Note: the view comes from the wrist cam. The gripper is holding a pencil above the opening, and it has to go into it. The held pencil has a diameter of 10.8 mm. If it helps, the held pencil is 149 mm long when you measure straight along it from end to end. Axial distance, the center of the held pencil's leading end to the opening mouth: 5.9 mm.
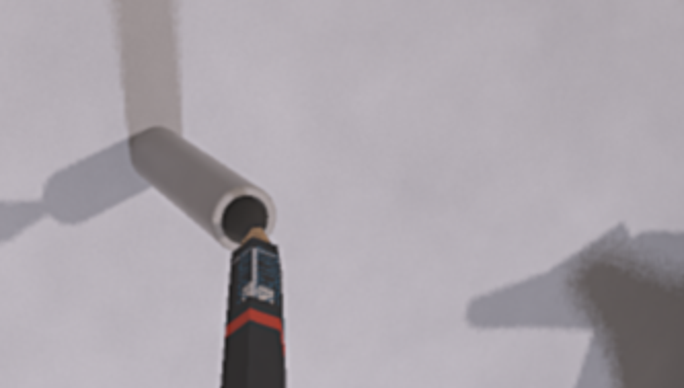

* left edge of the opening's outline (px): [220, 222]
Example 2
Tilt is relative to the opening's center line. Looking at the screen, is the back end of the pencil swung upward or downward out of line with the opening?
downward
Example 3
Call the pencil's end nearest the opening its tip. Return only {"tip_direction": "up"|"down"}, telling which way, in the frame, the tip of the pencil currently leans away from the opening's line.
{"tip_direction": "up"}
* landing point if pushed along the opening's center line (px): [247, 219]
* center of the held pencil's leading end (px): [257, 226]
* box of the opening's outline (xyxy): [220, 194, 268, 244]
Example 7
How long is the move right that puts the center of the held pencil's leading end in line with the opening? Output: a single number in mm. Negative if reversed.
-1
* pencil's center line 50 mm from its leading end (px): [255, 317]
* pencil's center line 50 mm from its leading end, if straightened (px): [358, 301]
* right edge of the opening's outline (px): [268, 217]
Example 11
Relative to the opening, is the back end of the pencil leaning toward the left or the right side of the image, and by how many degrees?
Toward the left side, 21.3 degrees
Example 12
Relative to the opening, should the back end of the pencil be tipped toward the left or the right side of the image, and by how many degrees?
Toward the right side, 21.3 degrees
